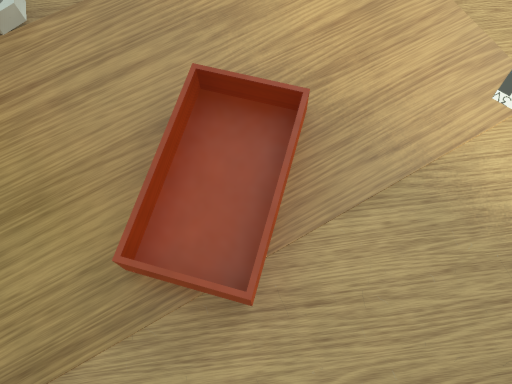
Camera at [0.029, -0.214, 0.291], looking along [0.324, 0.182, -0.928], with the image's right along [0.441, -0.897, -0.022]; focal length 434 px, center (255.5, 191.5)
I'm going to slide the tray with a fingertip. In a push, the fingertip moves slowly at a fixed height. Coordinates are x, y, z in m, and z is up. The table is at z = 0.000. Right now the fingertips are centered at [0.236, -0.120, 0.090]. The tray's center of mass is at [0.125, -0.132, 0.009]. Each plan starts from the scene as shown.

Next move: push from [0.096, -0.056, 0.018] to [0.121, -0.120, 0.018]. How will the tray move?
It slides along with almost no turn.

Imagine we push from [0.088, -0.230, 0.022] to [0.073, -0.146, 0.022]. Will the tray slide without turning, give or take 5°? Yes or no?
No

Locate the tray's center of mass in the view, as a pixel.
[221, 179]

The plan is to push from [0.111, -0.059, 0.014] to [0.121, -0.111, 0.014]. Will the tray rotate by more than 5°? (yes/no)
no

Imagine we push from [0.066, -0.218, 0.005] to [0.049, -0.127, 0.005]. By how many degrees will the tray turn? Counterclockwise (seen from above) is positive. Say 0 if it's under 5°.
-34

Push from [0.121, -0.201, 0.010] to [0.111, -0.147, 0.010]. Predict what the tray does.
It slides, and turns clockwise by about 15° (seen from above).

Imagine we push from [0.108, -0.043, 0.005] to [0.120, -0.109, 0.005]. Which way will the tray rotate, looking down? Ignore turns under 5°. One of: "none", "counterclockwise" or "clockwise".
none

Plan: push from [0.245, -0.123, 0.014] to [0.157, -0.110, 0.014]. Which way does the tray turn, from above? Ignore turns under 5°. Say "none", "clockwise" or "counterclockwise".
counterclockwise
